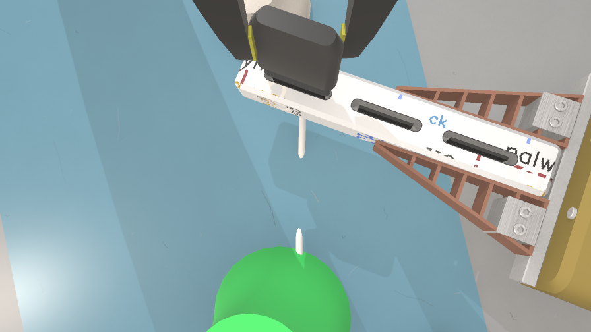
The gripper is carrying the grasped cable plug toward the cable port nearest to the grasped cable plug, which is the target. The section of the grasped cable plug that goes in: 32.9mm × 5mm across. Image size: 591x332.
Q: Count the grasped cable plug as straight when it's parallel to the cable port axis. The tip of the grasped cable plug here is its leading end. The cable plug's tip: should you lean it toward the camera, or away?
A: away
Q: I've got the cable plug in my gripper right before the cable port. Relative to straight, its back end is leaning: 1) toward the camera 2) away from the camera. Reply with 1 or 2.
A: 2
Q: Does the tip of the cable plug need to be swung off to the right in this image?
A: Yes.
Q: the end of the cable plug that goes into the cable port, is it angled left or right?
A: left
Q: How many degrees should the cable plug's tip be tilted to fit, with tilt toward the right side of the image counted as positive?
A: 5.7°
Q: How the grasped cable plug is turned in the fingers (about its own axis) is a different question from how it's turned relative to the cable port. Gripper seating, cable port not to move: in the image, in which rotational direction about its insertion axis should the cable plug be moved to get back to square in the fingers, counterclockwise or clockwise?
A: Counterclockwise
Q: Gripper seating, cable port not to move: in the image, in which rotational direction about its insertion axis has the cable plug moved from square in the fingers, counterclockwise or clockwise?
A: Clockwise
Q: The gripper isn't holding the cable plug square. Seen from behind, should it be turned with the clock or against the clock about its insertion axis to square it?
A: It should be turned against the clock.
